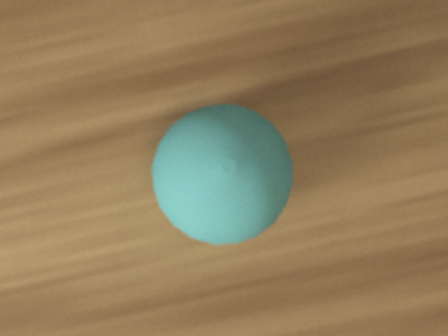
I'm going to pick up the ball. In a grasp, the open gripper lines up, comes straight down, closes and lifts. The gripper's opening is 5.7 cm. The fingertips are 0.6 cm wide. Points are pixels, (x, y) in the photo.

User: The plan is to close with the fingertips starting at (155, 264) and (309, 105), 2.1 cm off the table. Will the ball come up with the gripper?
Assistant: Yes.
